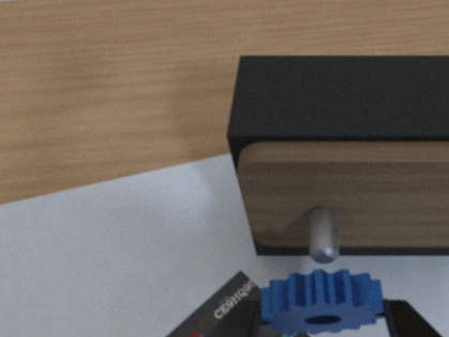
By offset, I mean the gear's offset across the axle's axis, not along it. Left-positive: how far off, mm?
1.2 mm

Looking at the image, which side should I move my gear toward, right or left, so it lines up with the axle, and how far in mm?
Right, 1.2 mm

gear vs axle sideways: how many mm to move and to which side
1.2 mm, right

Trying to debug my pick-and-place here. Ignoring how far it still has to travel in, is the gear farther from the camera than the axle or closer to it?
Farther

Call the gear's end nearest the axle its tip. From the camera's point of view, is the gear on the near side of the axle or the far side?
The far side.

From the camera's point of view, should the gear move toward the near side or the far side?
Toward the near side.

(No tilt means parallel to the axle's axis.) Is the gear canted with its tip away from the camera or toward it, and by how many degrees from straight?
Tip toward the camera, 4°

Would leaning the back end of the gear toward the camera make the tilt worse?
No

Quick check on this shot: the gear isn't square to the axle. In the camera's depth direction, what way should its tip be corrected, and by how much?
Away from the camera, 4°

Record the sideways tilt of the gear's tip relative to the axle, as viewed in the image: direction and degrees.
Left, 3°

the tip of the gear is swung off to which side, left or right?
left

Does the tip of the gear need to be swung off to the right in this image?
Yes.
